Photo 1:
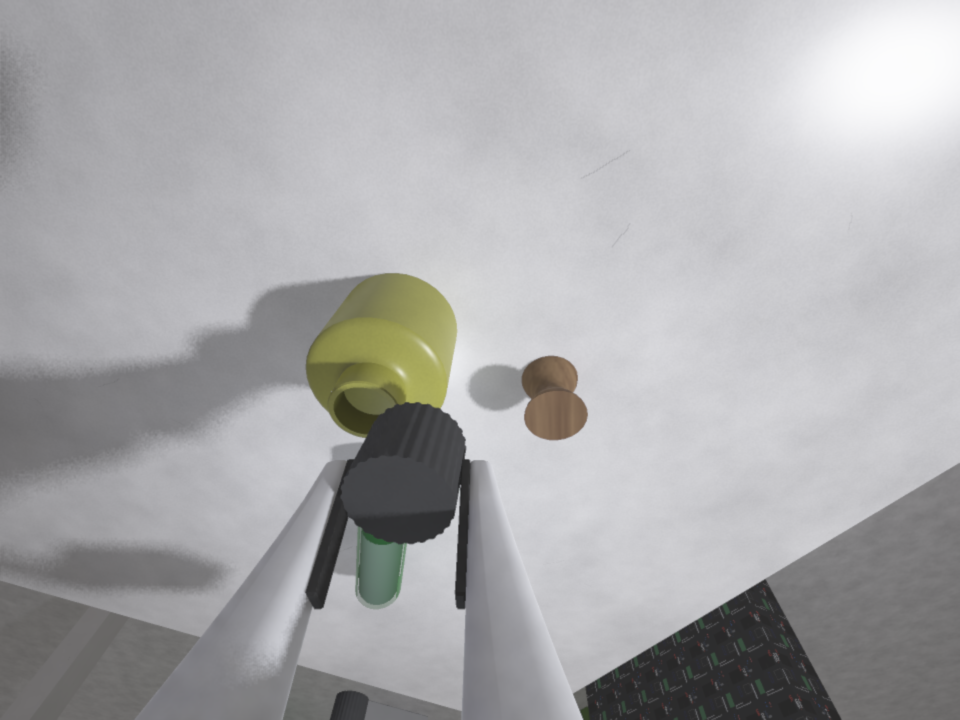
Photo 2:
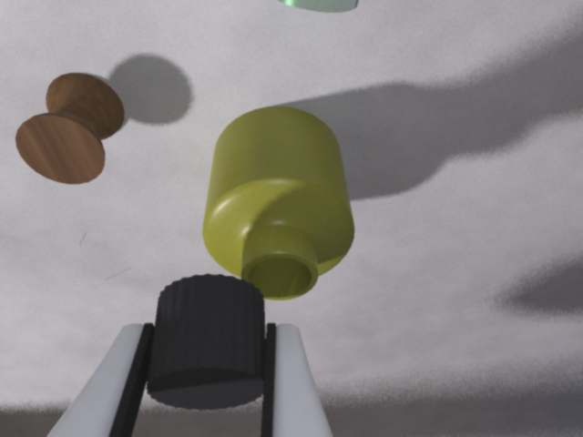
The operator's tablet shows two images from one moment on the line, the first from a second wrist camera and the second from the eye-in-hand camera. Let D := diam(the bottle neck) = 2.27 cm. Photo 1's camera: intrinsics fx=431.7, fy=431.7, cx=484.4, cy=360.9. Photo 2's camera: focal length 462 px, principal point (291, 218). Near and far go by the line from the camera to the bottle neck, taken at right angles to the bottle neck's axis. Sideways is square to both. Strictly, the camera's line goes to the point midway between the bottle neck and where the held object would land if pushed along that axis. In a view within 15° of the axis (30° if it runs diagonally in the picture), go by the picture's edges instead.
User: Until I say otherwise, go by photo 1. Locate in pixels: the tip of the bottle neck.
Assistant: (363, 411)
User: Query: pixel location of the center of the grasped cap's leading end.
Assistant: (418, 443)
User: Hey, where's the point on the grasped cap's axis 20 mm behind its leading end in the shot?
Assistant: (401, 491)
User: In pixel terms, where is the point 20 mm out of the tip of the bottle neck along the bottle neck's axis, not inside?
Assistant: (343, 458)
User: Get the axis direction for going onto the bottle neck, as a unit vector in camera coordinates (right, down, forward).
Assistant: [0.03, -0.53, 0.85]
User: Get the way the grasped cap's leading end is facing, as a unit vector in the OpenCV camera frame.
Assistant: [0.07, -0.43, 0.90]
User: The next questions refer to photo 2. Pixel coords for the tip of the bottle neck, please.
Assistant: (279, 278)
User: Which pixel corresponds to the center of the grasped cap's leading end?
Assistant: (212, 302)
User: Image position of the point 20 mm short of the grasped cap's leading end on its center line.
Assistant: (208, 375)
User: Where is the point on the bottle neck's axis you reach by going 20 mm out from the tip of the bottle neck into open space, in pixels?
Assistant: (280, 338)
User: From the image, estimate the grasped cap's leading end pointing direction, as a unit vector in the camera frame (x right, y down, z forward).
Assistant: [-0.07, -0.77, 0.64]
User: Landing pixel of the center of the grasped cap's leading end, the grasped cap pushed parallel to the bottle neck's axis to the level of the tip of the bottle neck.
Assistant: (215, 273)
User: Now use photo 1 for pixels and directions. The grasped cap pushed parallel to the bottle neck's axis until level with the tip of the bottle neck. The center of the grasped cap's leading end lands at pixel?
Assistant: (423, 420)
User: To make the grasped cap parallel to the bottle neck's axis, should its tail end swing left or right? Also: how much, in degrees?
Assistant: Right, 4 degrees
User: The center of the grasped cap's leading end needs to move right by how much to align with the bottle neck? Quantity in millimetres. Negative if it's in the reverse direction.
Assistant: -18.3
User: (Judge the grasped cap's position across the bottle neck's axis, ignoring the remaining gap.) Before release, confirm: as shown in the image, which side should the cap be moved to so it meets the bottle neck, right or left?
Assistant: Left
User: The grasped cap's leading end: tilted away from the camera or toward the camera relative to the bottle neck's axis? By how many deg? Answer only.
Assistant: Away, 5 degrees
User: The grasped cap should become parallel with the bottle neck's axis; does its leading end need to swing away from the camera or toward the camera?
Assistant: Toward
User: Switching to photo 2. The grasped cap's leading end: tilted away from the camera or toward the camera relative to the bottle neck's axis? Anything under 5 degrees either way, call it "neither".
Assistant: Toward
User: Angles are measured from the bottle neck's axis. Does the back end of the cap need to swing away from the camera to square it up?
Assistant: No
